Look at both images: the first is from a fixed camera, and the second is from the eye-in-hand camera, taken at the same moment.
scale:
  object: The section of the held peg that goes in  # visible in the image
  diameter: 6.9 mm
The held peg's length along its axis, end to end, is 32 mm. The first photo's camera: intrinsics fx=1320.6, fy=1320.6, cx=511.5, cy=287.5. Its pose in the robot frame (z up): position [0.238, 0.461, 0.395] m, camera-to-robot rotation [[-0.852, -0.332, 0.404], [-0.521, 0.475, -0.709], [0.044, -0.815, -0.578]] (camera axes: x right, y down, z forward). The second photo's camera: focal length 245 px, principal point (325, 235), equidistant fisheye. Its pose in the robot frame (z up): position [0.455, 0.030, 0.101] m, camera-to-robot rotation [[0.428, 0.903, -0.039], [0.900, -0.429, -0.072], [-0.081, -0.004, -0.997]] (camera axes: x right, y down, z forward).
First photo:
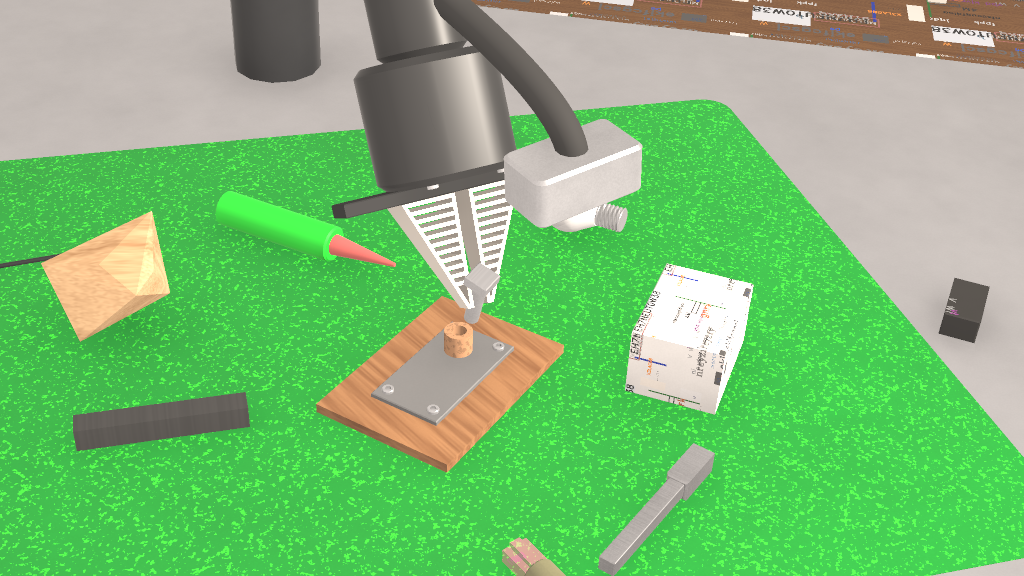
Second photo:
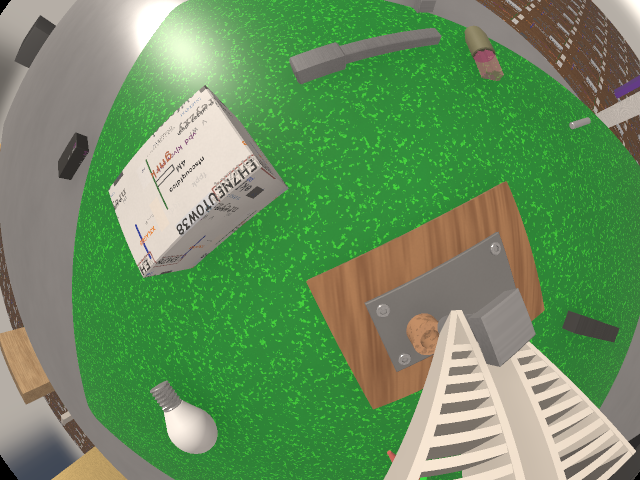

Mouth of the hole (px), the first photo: (458, 330)
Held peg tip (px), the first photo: (471, 317)
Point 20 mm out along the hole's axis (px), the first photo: (459, 296)
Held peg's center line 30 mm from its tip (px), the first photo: (482, 278)
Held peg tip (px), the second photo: (447, 326)
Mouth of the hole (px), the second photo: (430, 339)
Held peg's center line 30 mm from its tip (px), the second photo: (507, 327)
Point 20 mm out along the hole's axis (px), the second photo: (450, 364)
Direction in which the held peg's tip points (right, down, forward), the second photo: [0.04, 0.33, 0.94]
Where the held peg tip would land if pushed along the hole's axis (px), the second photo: (432, 313)
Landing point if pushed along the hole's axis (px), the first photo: (470, 341)
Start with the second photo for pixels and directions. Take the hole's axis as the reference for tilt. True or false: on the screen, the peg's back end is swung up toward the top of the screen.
True
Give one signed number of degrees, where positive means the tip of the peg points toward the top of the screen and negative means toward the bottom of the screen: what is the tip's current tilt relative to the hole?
-19
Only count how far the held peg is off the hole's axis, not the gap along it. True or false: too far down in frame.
False
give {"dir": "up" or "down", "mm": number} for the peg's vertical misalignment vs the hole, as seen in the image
{"dir": "up", "mm": 10.3}
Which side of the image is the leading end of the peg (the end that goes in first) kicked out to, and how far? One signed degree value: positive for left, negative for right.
2°
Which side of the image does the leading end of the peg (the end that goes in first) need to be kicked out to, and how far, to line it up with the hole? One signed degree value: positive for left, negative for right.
-2°
